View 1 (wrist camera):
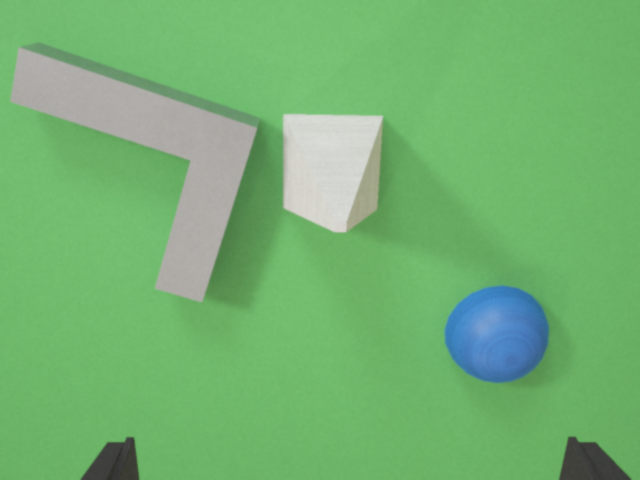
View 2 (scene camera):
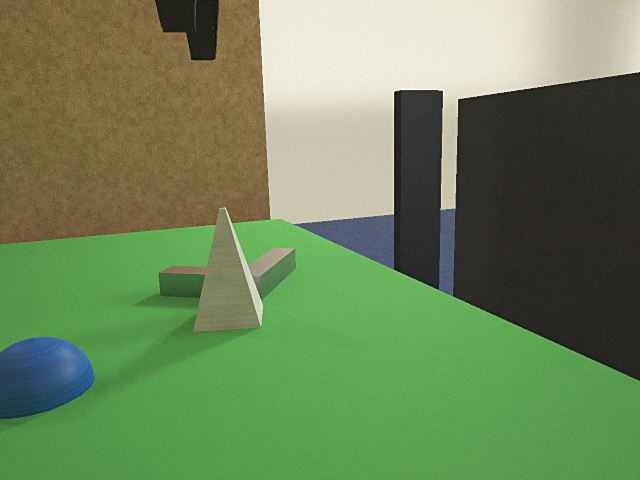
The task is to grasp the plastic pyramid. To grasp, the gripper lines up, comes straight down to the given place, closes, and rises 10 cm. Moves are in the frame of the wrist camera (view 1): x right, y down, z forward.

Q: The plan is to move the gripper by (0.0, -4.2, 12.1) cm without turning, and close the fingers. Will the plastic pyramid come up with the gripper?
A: No

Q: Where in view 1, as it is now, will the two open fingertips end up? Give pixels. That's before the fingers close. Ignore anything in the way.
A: (229, 248) and (442, 250)

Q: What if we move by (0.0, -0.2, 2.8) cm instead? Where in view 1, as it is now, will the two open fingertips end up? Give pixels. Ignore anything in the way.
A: (173, 421) and (516, 421)
